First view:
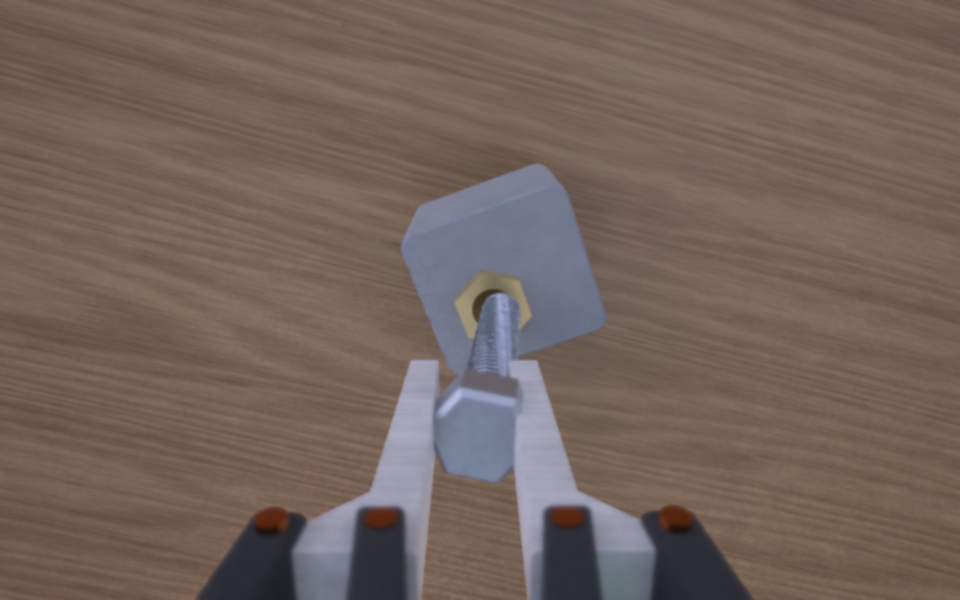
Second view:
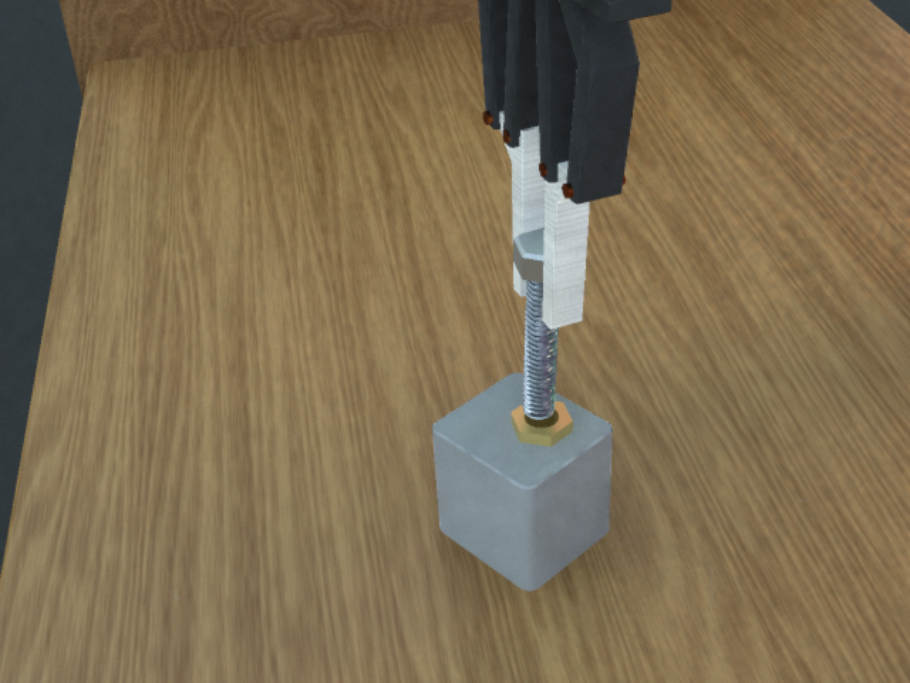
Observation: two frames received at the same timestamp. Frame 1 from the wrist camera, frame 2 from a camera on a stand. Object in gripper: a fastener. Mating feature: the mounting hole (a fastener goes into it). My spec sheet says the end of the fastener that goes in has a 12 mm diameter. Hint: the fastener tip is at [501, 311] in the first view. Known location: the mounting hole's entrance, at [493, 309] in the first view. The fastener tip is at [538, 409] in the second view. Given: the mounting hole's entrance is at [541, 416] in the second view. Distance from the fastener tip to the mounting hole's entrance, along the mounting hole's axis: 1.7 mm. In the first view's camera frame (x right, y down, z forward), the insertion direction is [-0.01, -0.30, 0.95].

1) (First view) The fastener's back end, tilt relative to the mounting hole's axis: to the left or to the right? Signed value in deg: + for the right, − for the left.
-5.2
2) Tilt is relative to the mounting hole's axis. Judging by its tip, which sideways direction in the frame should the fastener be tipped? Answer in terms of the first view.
Left
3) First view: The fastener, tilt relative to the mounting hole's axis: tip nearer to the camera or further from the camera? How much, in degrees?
Further, 0.8°
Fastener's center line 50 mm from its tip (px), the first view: [489, 380]
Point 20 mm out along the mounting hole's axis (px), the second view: [541, 373]
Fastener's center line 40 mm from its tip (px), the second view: [541, 327]
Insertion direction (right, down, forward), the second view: [0.05, 0.81, 0.59]
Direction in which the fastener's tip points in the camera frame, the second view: [0.02, 0.75, 0.66]
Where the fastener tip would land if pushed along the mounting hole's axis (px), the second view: [538, 413]
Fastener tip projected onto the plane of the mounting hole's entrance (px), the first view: [501, 309]
